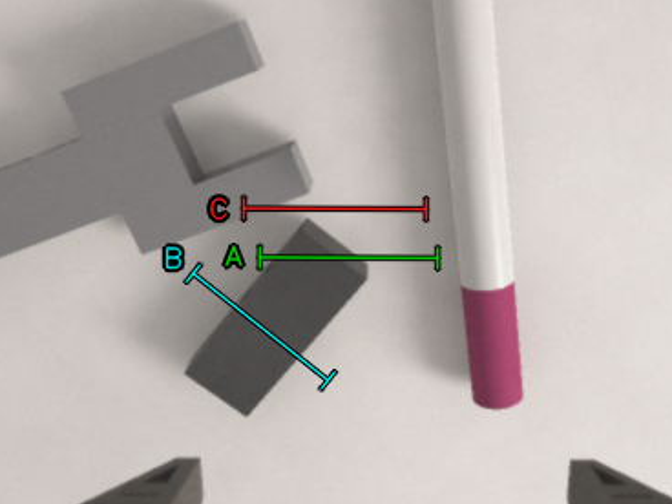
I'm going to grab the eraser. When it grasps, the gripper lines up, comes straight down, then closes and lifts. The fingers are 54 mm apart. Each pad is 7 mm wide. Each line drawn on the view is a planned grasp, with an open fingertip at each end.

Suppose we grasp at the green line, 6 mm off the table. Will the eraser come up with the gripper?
No.
